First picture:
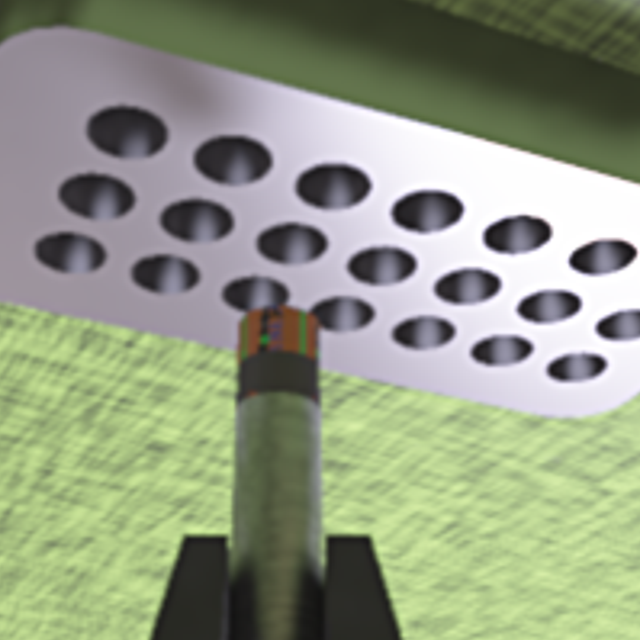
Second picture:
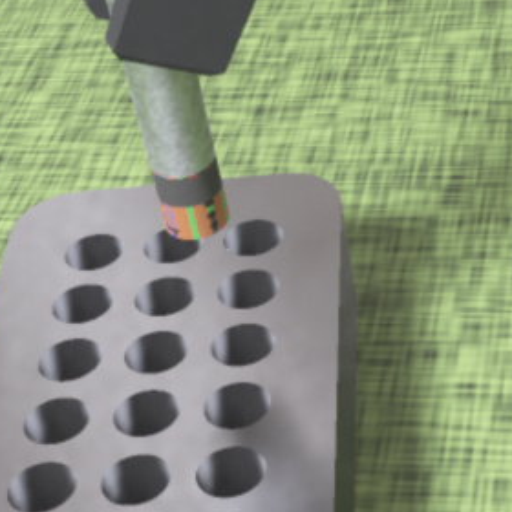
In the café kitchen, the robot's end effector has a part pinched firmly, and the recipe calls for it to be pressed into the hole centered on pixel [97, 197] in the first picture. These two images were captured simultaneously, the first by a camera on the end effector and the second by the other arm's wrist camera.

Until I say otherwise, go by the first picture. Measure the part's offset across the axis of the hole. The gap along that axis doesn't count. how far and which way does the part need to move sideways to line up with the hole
25.4 mm left
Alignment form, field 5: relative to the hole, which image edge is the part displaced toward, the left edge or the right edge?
Right edge
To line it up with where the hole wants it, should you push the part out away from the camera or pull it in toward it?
Push out
